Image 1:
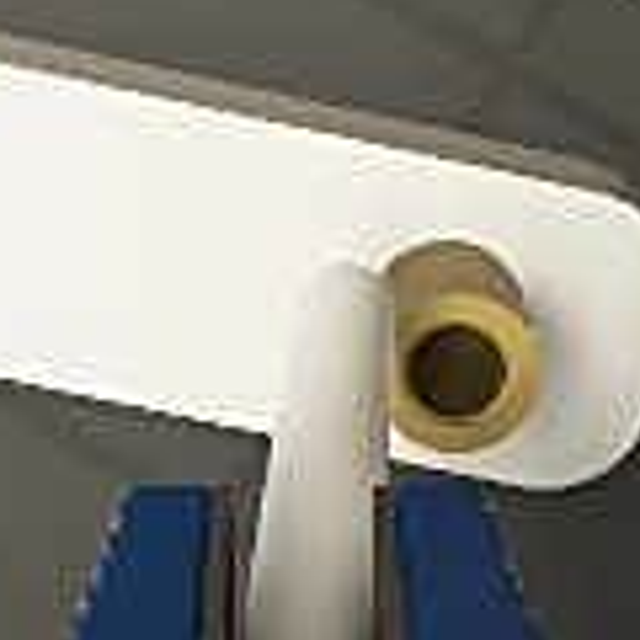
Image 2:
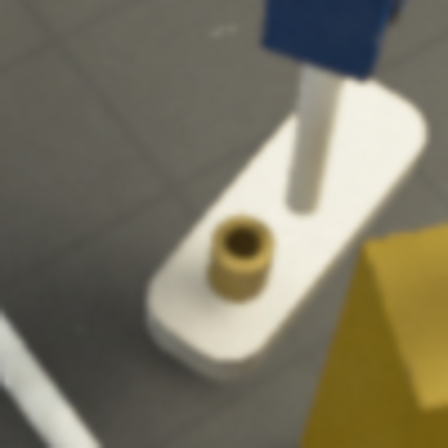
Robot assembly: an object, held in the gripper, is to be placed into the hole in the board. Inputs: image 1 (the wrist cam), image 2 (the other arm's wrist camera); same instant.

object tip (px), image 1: [346, 309]
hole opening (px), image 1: [456, 374]
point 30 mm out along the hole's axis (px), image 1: [483, 522]
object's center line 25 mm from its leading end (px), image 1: [331, 440]
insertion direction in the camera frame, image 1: [0.01, -0.23, 0.97]
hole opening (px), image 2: [243, 242]
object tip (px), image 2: [301, 201]
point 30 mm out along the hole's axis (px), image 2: [256, 164]
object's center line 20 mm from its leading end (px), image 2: [312, 142]
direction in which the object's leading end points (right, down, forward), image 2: [-0.01, 0.50, 0.87]
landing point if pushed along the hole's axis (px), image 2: [297, 222]
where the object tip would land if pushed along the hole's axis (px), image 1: [344, 276]
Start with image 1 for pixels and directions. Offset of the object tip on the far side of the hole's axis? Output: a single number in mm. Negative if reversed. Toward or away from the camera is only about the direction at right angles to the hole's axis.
-10
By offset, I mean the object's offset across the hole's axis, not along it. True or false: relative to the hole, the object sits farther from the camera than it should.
False
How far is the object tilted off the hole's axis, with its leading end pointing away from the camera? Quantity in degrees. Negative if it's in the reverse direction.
-2
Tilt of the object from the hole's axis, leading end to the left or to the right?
right
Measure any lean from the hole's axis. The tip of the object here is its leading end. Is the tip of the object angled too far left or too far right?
Too far right
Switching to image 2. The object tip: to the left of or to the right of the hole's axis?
right
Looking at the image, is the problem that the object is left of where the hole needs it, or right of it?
It's right of it.
